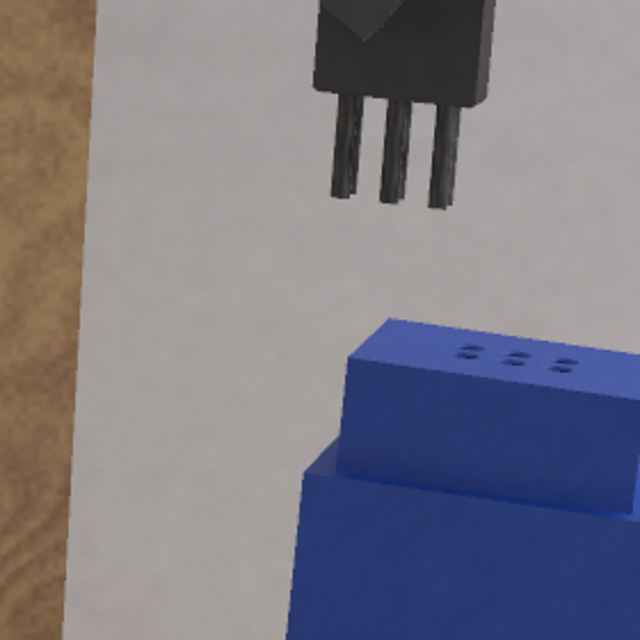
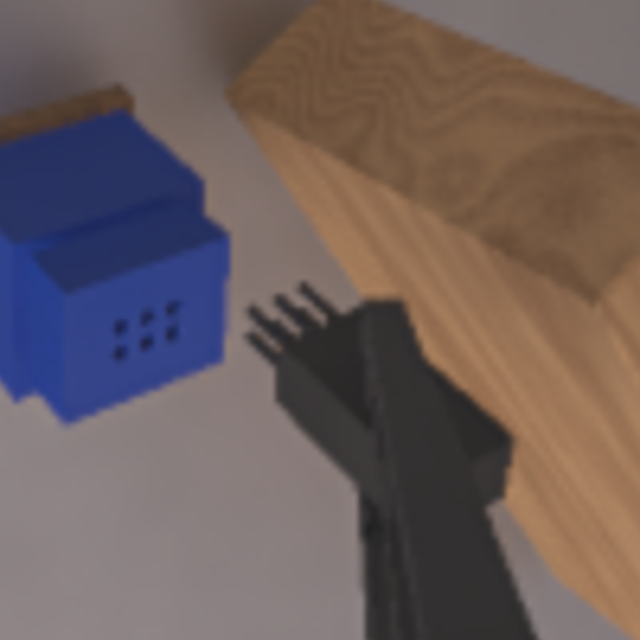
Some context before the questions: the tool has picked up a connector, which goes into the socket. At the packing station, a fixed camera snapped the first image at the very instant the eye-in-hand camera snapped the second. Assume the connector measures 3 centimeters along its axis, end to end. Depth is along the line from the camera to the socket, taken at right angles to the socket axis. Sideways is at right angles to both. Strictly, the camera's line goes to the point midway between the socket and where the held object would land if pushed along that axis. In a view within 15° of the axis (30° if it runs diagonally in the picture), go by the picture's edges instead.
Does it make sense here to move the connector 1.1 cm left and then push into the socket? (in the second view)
Not yet. Swing the connector's back end 3° toward the camera, pivoting on its tip. Then make that move, and slide it straight in.
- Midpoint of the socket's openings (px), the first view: (513, 358)
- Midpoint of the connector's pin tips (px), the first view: (391, 200)
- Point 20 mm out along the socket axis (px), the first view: (545, 88)
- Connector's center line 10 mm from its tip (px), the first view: (403, 60)
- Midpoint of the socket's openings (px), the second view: (148, 330)
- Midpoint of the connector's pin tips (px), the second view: (275, 310)
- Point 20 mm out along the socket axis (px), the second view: (248, 438)
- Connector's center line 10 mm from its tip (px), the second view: (333, 365)
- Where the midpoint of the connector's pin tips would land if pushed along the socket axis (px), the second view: (218, 257)
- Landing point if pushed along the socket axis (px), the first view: (375, 355)
